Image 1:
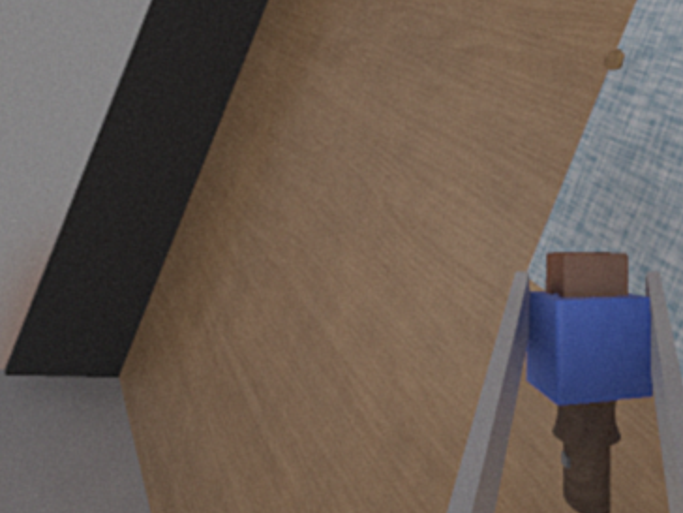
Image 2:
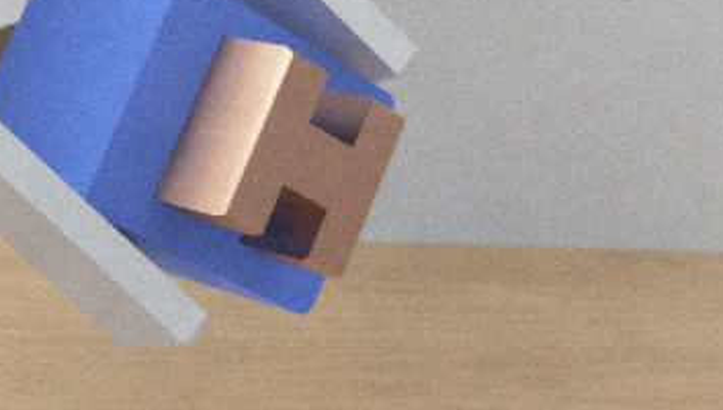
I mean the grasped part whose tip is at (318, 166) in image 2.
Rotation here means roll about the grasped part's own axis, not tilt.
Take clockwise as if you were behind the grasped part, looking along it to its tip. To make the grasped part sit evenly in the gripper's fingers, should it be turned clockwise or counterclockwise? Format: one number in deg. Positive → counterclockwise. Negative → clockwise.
+20
